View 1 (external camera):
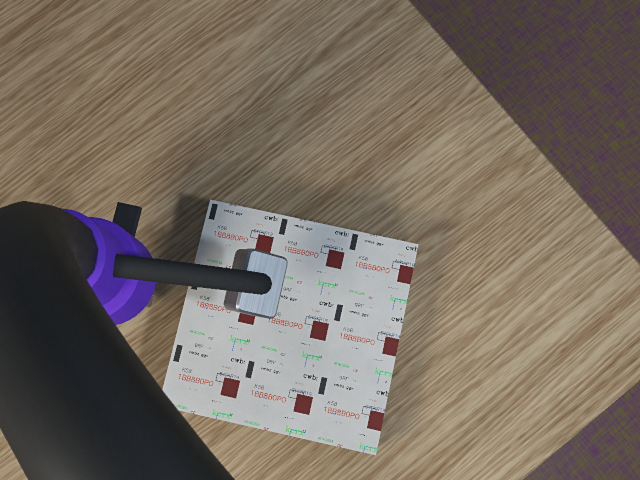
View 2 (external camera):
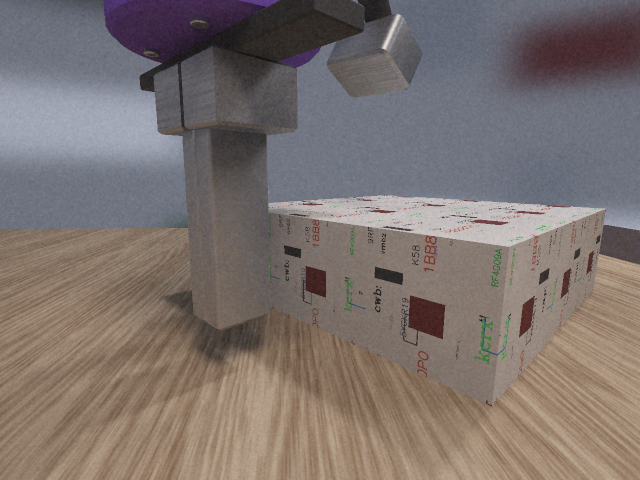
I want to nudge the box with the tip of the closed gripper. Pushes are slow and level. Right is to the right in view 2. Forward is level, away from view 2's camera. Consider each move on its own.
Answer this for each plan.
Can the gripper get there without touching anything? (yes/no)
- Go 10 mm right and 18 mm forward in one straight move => yes
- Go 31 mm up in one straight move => yes
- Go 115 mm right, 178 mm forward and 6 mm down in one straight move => no
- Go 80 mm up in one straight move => yes
